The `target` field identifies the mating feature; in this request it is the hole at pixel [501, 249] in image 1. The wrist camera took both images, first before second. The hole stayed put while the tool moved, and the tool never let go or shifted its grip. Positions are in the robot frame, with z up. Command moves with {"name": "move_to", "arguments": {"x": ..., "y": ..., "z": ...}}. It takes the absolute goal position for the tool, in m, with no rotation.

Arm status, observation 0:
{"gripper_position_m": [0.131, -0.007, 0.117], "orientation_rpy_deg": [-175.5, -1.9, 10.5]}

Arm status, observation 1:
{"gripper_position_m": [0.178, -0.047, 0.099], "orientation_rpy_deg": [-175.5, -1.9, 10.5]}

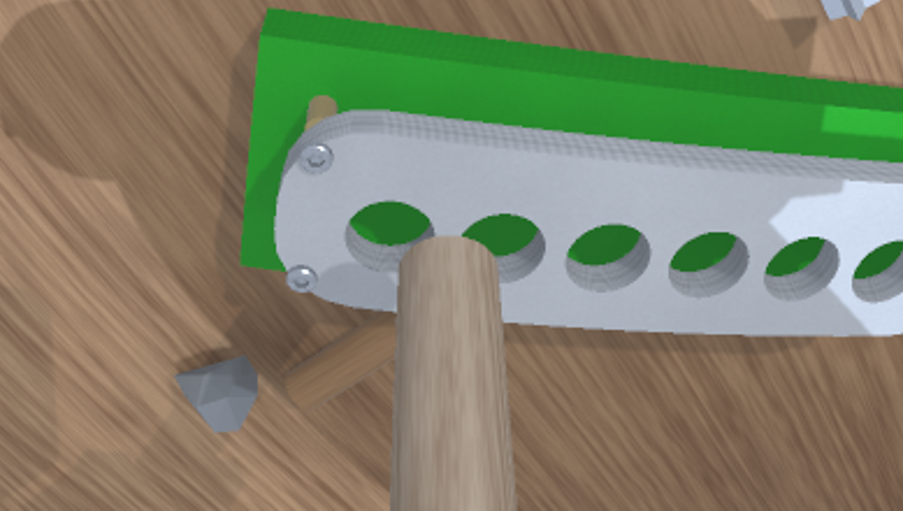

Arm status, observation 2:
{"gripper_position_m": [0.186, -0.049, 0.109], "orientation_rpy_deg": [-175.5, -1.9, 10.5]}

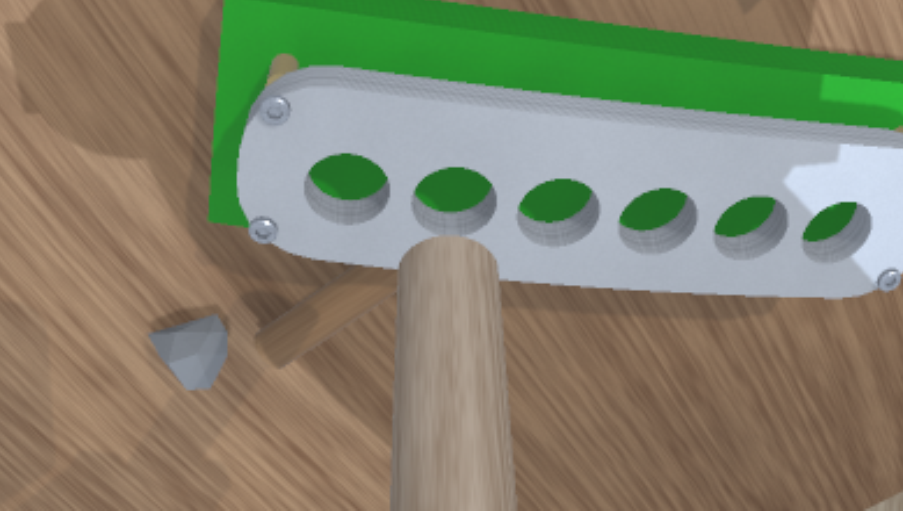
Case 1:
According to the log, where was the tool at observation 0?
[0.131, -0.007, 0.117]
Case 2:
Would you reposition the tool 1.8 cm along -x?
{"name": "move_to", "arguments": {"x": 0.168, "y": -0.049, "z": 0.109}}
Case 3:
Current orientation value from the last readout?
[-175.5, -1.9, 10.5]
